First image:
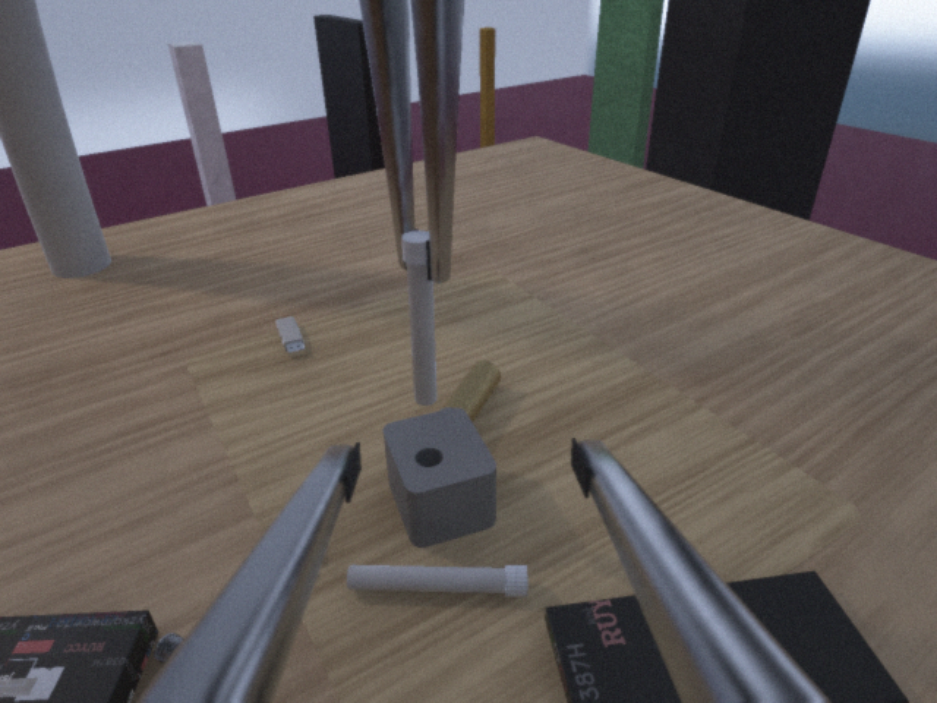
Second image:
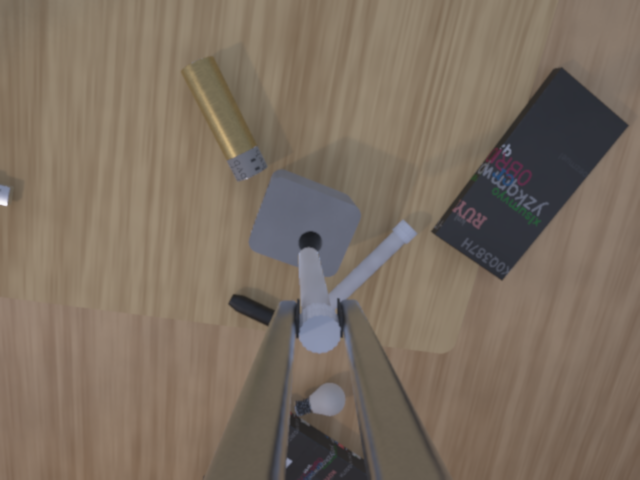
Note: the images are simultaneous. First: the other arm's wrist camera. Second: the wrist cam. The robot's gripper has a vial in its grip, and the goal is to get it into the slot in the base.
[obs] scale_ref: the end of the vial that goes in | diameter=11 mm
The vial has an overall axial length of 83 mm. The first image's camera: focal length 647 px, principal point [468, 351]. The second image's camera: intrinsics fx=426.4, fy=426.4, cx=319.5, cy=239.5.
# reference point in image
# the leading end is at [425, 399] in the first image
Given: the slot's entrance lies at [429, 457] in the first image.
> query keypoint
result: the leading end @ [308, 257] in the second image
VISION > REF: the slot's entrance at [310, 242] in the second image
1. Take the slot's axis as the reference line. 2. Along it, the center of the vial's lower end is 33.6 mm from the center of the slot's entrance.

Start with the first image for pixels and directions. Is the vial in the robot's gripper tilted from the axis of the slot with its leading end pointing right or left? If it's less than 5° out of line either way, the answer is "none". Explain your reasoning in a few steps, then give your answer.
Leading end at [425, 399]
50 mm back along its center line: [421, 307]
If it were straight, that would be at [419, 308]
The difference has a component of 1.8 px right
At about 2.28 px/mm, that's 1.8 / 2.28 = 0.8 mm
Its tail end leans asin(0.8 / 50) = 1° that way, so its leading end points left
Answer: none

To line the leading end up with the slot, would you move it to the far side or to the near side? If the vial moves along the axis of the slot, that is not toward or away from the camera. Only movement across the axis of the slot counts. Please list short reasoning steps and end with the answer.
The first image: leading end at [425, 399], slot at [429, 457]
The second image: leading end at [308, 257], slot at [310, 242]
Let g be the gap along the axis, d the offset away from the first image's camera, and s the offset to the right in the first image
s ≈ 0.2 mm
In the first image it looks 27.4 mm out along the axis: 0.75 g + 0.67 d = 27.4
In the second image it looks 7.2 mm out along the axis: 0.29 g - 0.69 d - 0.67 s = 7.2
Solving: g = 33.5 mm, d = 3.4 mm
Answer: Near side
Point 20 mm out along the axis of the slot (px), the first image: [427, 426]
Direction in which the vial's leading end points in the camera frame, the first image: [0.00, 0.85, 0.53]
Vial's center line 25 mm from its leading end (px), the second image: [311, 273]
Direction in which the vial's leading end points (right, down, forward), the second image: [-0.07, -0.26, 0.96]
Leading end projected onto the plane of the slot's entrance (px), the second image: [305, 239]
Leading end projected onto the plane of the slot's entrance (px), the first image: [429, 452]
